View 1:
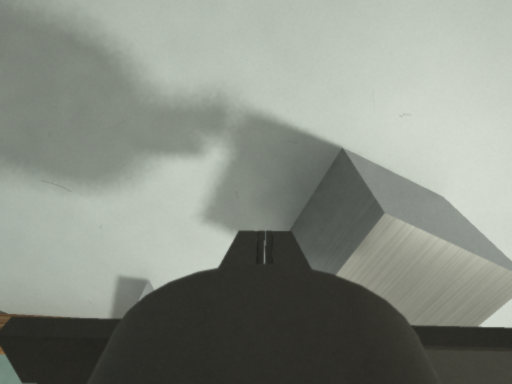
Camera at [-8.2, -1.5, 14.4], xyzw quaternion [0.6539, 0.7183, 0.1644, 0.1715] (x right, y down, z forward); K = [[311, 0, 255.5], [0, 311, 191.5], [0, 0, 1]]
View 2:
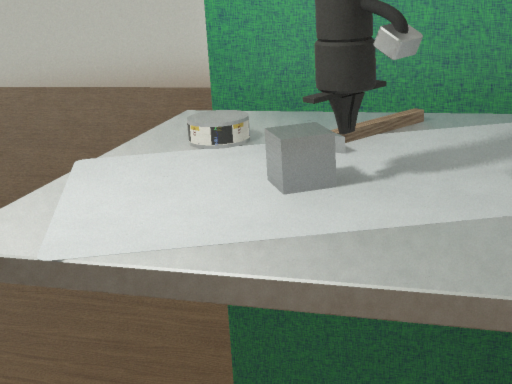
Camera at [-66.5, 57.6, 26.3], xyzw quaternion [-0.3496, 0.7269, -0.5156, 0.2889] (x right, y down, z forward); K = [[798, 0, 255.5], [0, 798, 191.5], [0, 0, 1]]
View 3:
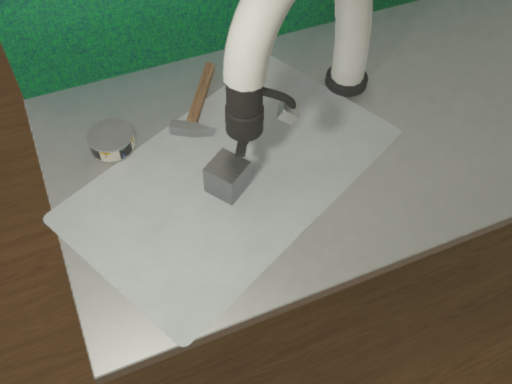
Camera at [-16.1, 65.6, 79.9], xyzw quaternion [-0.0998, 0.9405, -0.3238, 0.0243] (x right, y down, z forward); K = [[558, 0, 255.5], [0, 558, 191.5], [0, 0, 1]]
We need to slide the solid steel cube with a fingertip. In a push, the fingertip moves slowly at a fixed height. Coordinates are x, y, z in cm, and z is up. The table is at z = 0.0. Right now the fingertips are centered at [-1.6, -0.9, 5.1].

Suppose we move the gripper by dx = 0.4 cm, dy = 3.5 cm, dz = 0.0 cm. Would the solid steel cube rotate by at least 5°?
Yes

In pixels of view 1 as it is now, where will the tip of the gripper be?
[358, 253]

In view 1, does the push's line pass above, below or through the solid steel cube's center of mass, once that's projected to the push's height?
Above it

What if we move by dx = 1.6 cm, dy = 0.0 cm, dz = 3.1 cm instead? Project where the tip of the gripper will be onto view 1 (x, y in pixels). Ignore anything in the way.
[259, 341]

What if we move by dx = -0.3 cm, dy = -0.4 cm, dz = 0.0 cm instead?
[255, 229]

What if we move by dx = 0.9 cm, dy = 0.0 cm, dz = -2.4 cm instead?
[263, 221]

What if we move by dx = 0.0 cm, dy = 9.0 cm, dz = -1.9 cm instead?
[478, 229]

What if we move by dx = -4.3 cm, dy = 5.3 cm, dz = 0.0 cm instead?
[454, 135]

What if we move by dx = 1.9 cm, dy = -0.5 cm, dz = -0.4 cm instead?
[247, 268]

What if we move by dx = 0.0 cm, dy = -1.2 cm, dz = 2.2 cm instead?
[226, 276]
